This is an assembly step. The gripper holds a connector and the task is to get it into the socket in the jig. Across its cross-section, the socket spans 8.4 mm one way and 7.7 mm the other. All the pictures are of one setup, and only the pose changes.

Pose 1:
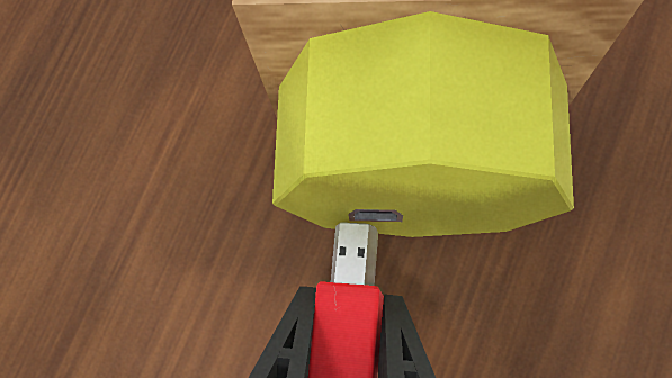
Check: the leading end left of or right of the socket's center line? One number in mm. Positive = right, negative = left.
-4

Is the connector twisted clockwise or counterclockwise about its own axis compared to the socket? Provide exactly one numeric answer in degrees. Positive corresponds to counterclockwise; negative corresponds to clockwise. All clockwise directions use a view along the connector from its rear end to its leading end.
+5

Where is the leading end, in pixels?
(356, 226)

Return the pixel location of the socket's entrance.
(375, 215)

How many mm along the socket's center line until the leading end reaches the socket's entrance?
2 mm

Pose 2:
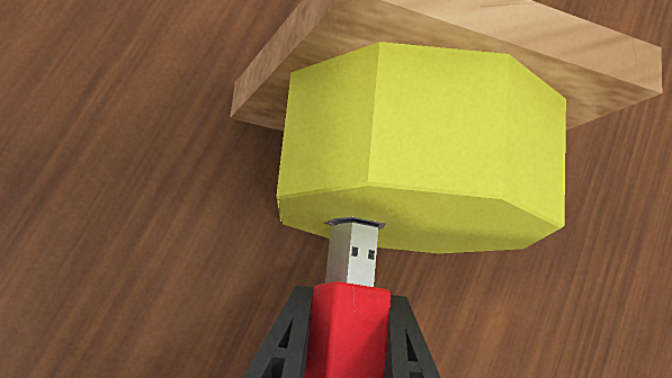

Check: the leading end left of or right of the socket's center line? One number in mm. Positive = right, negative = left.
0

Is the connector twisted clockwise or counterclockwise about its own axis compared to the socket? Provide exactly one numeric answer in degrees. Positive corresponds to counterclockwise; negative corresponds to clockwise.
0

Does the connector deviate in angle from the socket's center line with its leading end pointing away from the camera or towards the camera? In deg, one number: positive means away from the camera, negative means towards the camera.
0

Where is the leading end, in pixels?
(357, 226)

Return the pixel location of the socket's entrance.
(357, 224)

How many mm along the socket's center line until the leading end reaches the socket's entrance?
1 mm
